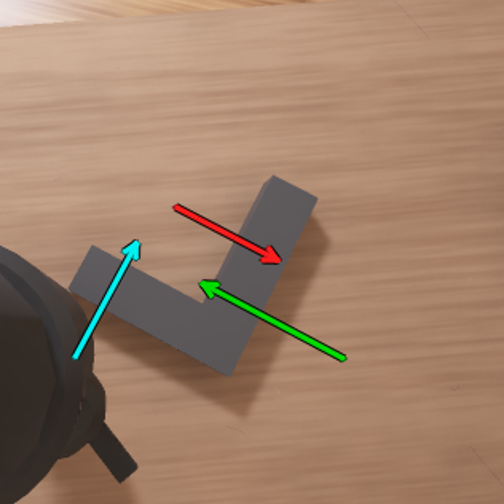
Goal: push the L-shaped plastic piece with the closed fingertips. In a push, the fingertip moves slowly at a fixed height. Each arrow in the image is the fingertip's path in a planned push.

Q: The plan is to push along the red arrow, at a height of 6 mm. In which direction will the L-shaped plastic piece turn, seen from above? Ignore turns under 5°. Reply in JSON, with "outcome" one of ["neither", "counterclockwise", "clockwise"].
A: {"outcome": "clockwise"}
